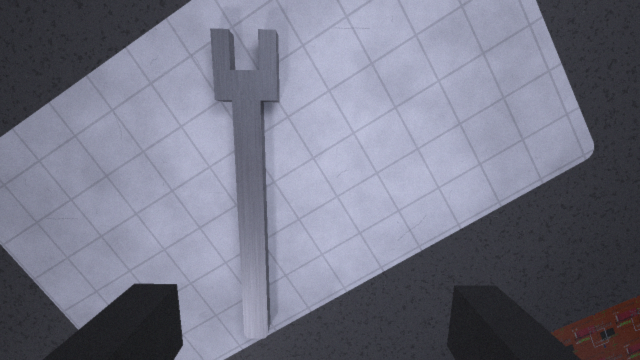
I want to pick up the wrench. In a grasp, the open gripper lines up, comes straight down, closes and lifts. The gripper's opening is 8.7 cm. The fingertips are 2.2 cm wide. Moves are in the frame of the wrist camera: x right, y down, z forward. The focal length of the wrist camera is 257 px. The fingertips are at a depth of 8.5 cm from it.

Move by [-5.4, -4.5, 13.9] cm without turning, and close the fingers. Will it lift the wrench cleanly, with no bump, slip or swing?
Yes
